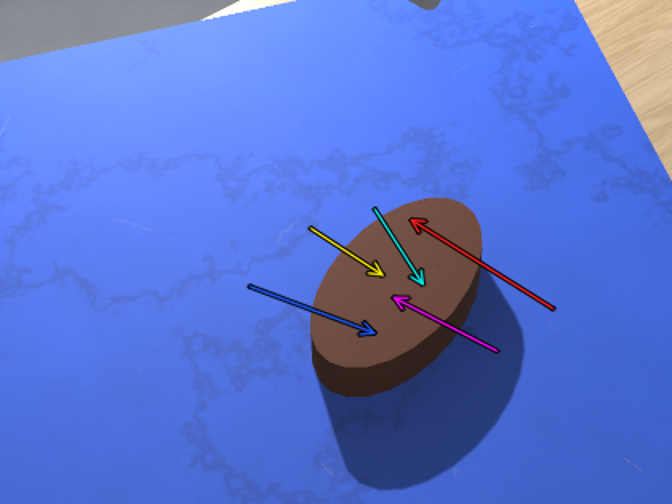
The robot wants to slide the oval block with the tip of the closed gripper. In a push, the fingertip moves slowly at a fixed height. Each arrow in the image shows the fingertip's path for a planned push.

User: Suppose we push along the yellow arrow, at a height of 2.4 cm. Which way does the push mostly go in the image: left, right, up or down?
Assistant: right

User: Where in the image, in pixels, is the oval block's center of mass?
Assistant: (397, 294)

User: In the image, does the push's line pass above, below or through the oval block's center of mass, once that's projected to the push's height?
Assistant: Through it

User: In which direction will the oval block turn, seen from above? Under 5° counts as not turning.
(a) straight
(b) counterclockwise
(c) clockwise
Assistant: a
